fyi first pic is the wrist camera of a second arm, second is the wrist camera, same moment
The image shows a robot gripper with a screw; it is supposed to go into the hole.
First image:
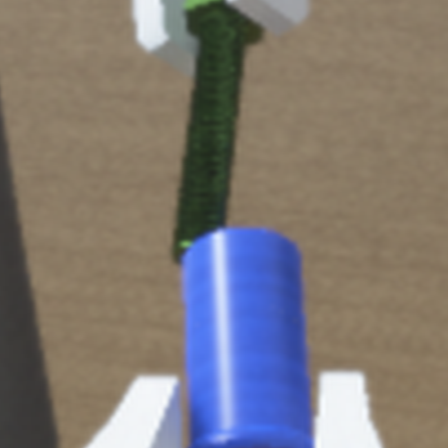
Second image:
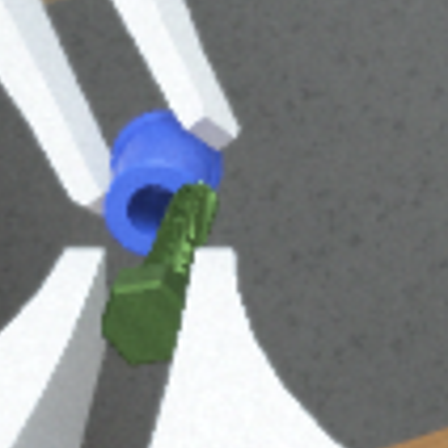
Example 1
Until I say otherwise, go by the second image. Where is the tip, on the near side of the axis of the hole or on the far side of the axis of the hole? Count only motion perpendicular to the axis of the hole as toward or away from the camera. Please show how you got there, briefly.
The second image: tip at (196, 201), hole at (153, 210)
The first image: tip at (196, 258), hole at (242, 256)
Let g be the gap along the axis, d the offset away from the second image's camera, and s the offset to the right in the second image
s ≈ 5.0 mm
In the second image it looks -2.4 mm out along the axis: 0.27 g + 0.96 d - 0.04 s = -2.4
In the first image it looks 0.1 mm out along the axis: 0.86 g - 0.29 d - 0.42 s = 0.1
Solving: g = 1.6 mm, d = -2.8 mm
Answer: near side

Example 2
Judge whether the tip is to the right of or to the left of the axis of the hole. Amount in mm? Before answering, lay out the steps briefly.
Tip at (196, 201), hole at (153, 210)
Gap along the axis ≈ 1.6 mm
Pushed straight in, it lands at (197, 198)
Its miss has a component of 39.3 px right
Scale that way ≈ 7.84 px/mm
Offset = 39.3 / 7.84 = 5.0 mm
Answer: 5.0 mm right

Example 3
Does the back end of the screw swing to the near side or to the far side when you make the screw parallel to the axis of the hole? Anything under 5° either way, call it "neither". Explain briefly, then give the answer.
If it were straight, the screw would be seen about 15° from end-on
It's seen about 22° from end-on
Its back end leans 22 - 15 = 7° to the far side, so its tip points to the near side
Answer: near side

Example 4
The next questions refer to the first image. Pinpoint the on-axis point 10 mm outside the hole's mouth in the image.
(238, 180)

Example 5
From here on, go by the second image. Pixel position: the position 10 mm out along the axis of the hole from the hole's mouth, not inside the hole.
(148, 231)

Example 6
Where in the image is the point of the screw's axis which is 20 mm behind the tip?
(172, 260)

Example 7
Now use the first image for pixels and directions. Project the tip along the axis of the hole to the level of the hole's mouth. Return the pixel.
(197, 270)

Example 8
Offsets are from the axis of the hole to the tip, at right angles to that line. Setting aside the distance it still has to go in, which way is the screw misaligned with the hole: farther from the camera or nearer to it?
Farther

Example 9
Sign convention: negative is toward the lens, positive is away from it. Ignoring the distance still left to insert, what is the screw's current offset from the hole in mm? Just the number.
2.6
